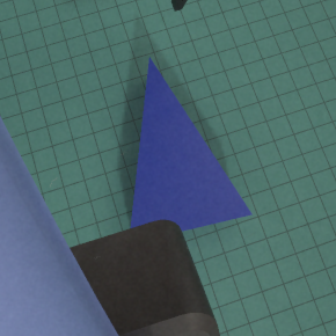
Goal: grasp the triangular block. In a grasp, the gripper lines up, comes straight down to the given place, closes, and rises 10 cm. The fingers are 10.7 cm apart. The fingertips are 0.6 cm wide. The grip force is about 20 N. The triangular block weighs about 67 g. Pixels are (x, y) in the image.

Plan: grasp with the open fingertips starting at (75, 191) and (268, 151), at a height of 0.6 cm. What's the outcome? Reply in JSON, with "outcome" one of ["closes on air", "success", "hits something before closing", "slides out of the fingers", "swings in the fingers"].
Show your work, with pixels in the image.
Way in: clear.
The fingers overlap it by 2.2 cm from their tips.
Width at the pads: 4.1 cm
Once gripped, the pads press on it about 20° from head-on.
Weight: about 67 g
Center of mass: (174, 170), 0.1 cm horizontally from the middle of where it's gripped
The pads can hold that.
Answer: {"outcome": "success"}
